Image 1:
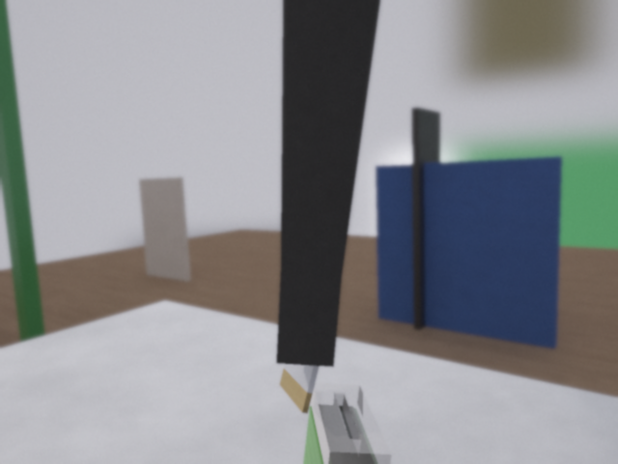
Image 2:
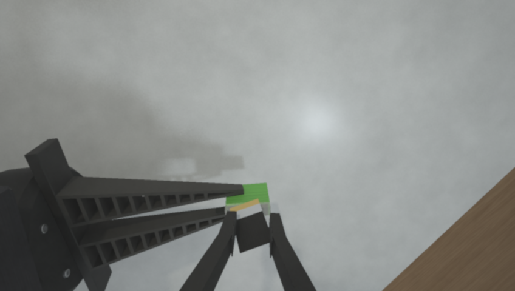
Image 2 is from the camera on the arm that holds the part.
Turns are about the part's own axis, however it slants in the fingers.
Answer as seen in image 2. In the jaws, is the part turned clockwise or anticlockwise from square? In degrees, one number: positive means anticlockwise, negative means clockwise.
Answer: 14

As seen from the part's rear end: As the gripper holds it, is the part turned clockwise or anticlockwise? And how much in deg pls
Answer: anticlockwise, 14°

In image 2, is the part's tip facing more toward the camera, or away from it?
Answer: away
